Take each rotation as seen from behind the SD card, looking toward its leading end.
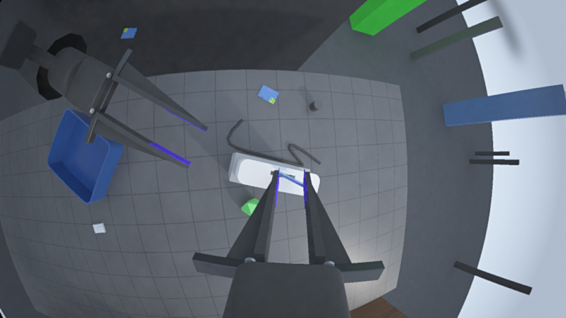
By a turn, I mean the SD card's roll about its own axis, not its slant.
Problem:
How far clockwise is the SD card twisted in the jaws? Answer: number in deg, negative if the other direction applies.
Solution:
25
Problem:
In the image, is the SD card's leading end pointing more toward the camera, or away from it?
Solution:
Away
